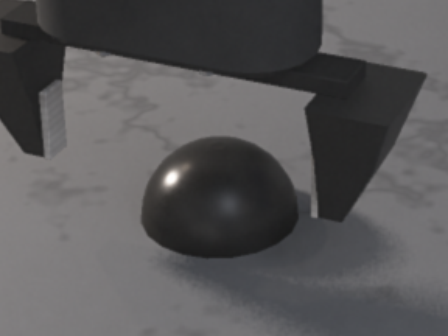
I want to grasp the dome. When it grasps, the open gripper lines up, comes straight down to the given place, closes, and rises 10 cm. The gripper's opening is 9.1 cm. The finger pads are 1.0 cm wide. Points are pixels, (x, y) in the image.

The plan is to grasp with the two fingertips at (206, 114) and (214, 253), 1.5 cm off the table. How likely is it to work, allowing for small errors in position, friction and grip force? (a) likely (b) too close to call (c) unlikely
b
